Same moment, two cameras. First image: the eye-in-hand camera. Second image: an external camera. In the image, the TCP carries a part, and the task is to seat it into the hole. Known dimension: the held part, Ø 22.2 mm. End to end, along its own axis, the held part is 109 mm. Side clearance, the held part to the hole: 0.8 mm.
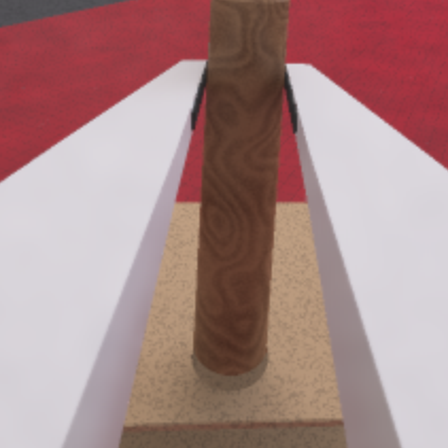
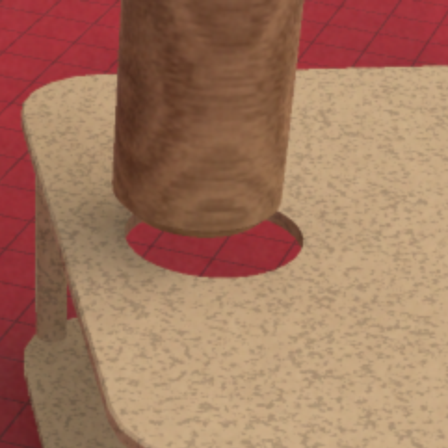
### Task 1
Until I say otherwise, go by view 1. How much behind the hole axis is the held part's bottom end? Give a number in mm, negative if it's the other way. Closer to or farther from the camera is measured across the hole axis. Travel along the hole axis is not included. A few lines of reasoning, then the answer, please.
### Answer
View 1: tip at (229, 348), hole at (230, 354)
View 2: tip at (196, 203), hole at (214, 235)
Let g be the gap along the axis, d the offset away from view 1's camera, and s the offset to the right in view 1
s ≈ -0.2 mm
In view 1 it looks 1.4 mm out along the axis: 0.72 g + 0.7 d = 1.4
In view 2 it looks -2.6 mm across the axis (right is positive): 0.98 d + 0.18 s = -2.6
Solving: g = 4.5 mm, d = -2.6 mm
Final answer: -2.6
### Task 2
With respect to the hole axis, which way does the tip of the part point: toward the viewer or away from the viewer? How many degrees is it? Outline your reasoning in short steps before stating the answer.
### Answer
If it were straight, the part would be seen about 46° from end-on
It's seen about 48° from end-on
Its back end leans 48 - 46 = 2° away from the viewer, so its tip points toward the viewer
Final answer: 2° toward
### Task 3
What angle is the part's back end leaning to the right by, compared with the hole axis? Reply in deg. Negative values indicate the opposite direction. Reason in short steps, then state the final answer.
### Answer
Tip at (229, 348)
50 mm back along its center line: (239, 190)
If it were straight, that would be at (234, 193)
The difference has a component of 4.5 px to the right
At about 3.43 px/mm, that's 4.5 / 3.43 = 1.3 mm
Its back end leans asin(1.3 / 50) = 1° that way, so its tip points to the left
Final answer: 1
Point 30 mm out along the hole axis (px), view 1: (232, 264)
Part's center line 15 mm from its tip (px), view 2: (204, 95)
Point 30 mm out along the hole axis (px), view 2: (226, 12)
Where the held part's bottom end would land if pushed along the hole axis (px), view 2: (194, 234)
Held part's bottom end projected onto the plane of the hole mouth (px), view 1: (229, 361)
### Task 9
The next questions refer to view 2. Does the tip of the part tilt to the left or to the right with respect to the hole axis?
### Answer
Left
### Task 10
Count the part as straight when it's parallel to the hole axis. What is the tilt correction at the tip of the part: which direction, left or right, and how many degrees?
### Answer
Right, 2°
